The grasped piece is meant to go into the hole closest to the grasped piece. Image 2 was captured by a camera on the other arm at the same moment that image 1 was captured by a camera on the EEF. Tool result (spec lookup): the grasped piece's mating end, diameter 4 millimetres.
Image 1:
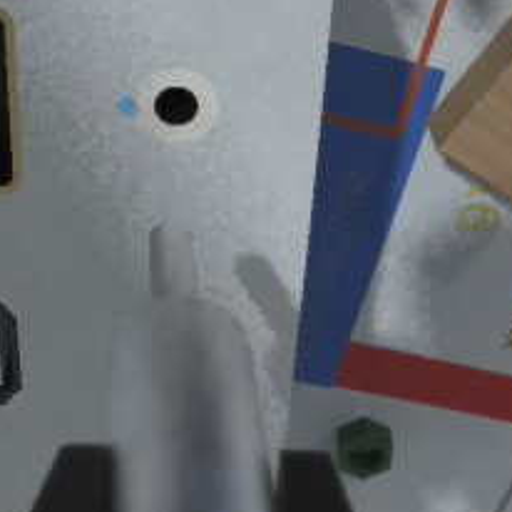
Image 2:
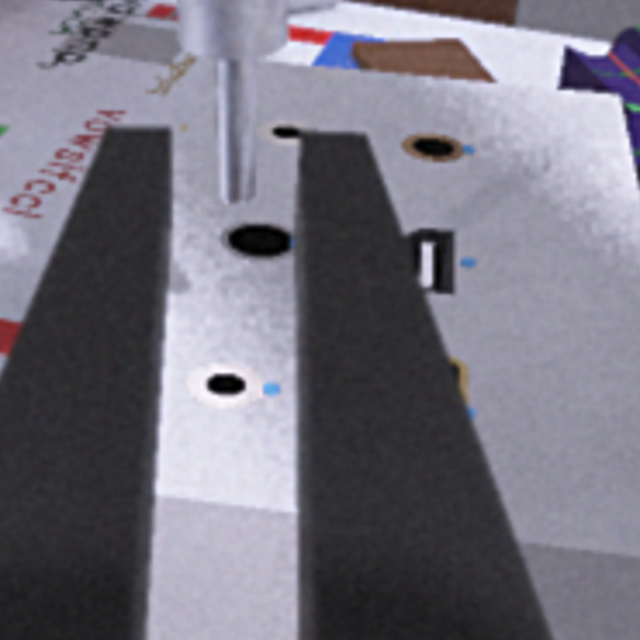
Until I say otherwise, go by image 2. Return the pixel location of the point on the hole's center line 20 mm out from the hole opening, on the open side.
(234,229)

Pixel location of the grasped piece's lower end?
(237,198)

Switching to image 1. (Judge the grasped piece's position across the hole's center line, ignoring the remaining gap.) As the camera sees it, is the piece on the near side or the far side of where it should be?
the far side

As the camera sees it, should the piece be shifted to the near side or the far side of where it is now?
the near side

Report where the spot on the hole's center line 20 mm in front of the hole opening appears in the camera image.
(169,195)

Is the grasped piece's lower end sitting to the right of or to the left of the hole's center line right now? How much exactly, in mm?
0 mm

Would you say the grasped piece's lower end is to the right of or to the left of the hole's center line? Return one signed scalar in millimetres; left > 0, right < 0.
0

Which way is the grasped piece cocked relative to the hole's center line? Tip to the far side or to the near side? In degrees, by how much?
0.3° to the far side

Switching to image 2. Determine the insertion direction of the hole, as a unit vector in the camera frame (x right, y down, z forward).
[-0.04, 0.86, 0.51]

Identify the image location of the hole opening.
(225,384)

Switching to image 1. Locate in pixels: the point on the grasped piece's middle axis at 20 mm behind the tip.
(181,370)

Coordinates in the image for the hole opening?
(176,106)

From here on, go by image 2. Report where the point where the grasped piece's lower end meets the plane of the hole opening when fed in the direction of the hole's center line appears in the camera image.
(228,369)

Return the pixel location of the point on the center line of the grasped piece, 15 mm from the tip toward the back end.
(234,67)

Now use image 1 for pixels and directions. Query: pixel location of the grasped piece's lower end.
(170,236)

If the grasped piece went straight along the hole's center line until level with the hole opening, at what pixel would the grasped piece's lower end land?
(177,132)
